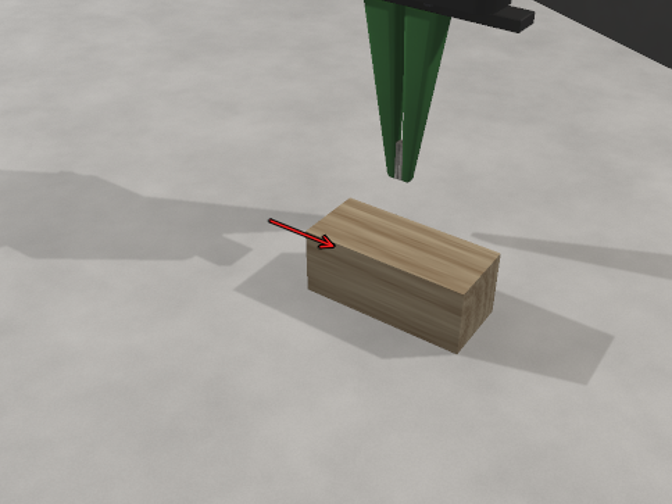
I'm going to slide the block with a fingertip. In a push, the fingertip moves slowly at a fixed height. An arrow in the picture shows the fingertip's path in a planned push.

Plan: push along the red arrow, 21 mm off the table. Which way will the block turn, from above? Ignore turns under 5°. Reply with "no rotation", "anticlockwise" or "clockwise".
no rotation
